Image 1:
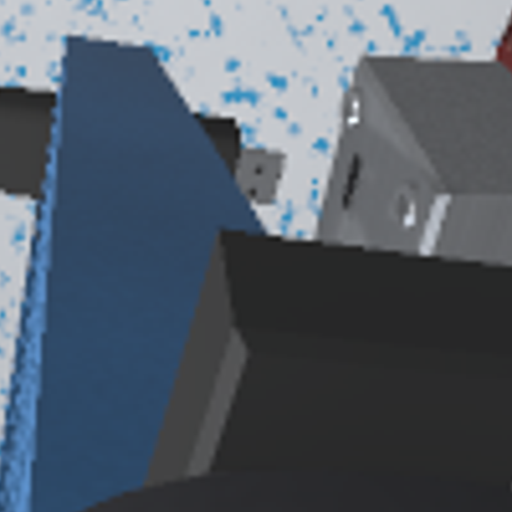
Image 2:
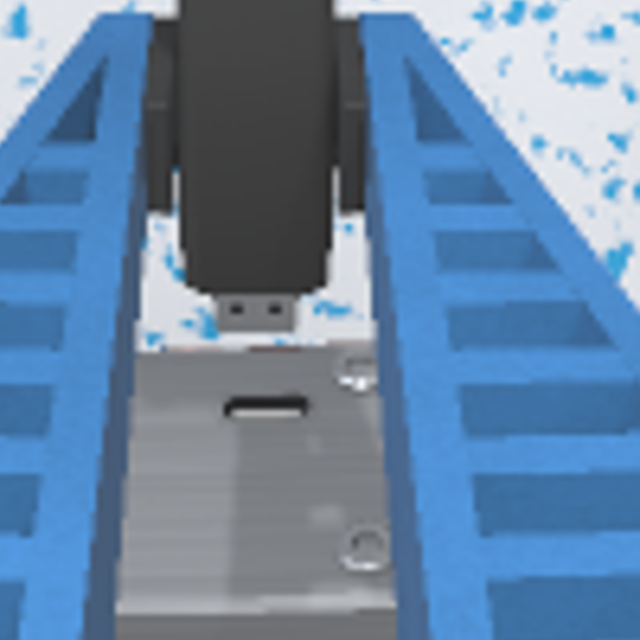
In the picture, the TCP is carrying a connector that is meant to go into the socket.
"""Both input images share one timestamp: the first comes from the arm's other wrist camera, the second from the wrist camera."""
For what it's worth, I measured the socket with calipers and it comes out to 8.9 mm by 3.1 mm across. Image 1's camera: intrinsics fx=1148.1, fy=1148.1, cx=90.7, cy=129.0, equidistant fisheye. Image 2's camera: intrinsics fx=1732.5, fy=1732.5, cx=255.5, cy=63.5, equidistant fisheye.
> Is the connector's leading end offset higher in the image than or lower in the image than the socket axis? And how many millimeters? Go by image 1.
Higher, 0.2 mm
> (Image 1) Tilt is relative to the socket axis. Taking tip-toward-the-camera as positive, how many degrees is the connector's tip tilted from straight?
3.0 degrees
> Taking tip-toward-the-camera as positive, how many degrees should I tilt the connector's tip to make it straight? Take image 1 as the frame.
-3.0 degrees
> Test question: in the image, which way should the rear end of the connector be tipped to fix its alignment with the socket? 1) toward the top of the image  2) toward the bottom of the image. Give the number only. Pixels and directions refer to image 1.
2
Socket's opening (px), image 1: [351, 182]
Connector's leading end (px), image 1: [278, 179]
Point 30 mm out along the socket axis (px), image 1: [140, 178]
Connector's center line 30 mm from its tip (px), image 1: [61, 147]
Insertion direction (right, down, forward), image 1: [0.99, 0.03, 0.14]
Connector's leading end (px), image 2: [255, 327]
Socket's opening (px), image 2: [266, 407]
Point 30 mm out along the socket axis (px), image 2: [243, 180]
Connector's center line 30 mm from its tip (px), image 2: [255, 59]
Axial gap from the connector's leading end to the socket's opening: 10.6 mm
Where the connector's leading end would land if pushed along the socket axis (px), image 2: [263, 401]
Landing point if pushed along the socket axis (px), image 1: [349, 180]
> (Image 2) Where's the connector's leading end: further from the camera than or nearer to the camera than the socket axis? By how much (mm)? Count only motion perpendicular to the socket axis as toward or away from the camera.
Further, 0.9 mm
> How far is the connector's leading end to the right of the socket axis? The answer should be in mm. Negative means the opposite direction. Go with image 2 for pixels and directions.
-0.2
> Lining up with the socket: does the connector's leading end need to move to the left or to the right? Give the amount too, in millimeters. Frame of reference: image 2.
Right, 0.2 mm
